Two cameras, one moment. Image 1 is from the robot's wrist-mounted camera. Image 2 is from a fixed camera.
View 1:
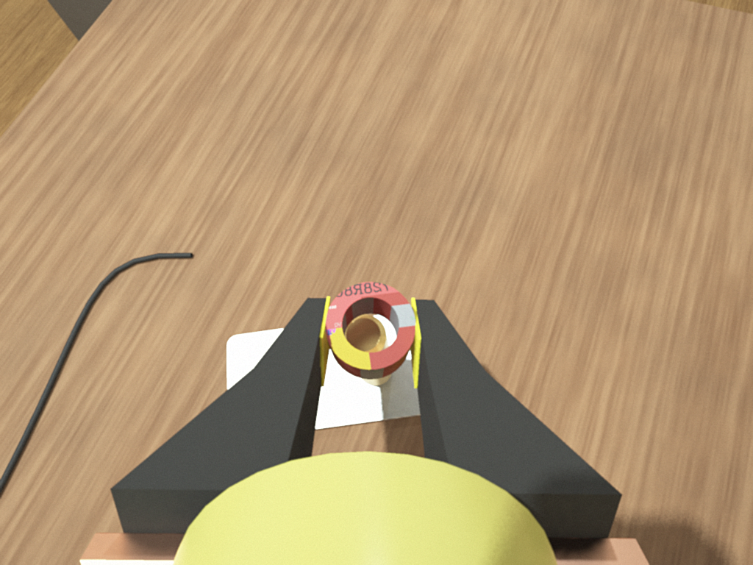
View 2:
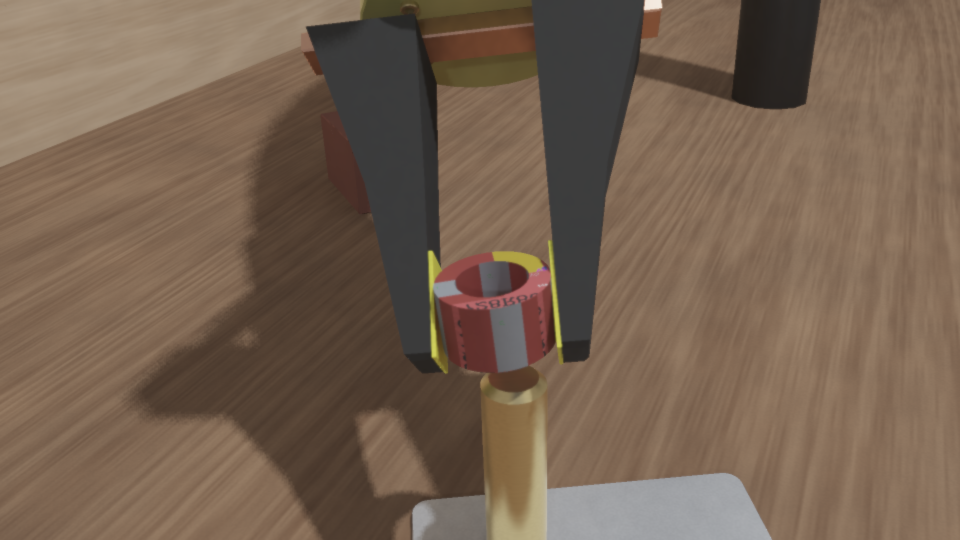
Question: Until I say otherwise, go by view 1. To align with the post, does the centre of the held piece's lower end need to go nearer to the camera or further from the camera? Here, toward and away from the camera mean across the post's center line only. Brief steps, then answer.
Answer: View 1: leading end at (370, 338), post at (363, 334)
View 2: leading end at (500, 340), post at (513, 377)
Let g be the gap along the axis, d the offset away from view 1's camera, and s the offset to the right in view 1
s ≈ 1.8 mm
In view 1 it looks -2.1 mm out along the axis: 0.29 g + 0.96 d - 0.02 s = -2.1
In view 2 it looks 8.9 mm out along the axis: 0.81 g - 0.55 d - 0.18 s = 8.9
Solving: g = 8.2 mm, d = -4.6 mm
=> Further

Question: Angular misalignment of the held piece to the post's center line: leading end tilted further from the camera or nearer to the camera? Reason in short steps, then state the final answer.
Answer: Leading end at (370, 338)
10 mm back along its center line: (370, 330)
If it were straight, that would be at (367, 330)
The difference has a component of 1.1 px nearer to the camera
At about 3.01 px/mm, that's 1.1 / 3.01 = 0.4 mm
Its tail end leans asin(0.4 / 10) = 2° that way, so its leading end points further from the camera
=> Further

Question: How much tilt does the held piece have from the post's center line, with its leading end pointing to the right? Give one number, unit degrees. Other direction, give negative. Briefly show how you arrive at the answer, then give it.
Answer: Leading end at (370, 338)
10 mm back along its center line: (370, 330)
If it were straight, that would be at (367, 330)
The difference has a component of 2.5 px to the right
At about 3.14 px/mm, that's 2.5 / 3.14 = 0.8 mm
Its tail end leans asin(0.8 / 10) = 5° that way, so its leading end points to the left
=> -5

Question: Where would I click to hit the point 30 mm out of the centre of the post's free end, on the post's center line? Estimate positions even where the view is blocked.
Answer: (353, 307)

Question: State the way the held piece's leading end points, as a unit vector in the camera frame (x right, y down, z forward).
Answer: [-0.02, 0.36, 0.93]

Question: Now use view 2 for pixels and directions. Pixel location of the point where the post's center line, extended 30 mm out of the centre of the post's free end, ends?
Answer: (511, 268)

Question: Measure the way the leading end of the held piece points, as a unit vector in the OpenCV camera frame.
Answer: [0.12, 0.88, 0.46]

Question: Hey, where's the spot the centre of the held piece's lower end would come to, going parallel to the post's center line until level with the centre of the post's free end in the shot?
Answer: (500, 368)

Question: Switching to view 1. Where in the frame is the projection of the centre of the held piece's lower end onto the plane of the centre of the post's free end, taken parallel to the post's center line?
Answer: (372, 344)

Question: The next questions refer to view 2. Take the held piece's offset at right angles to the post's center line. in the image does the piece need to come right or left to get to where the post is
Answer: right
